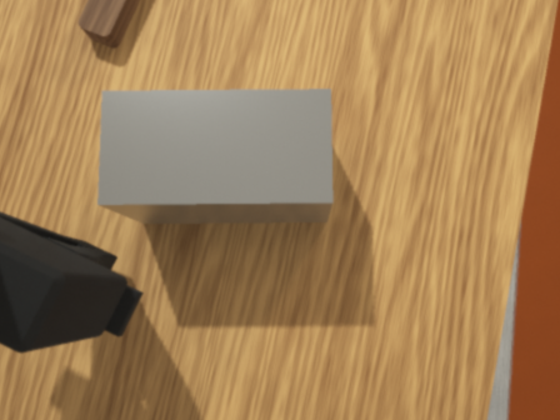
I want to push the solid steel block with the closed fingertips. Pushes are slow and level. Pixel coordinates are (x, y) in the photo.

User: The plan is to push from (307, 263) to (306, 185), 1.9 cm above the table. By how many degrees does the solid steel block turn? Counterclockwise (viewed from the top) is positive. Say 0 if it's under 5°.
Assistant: 28
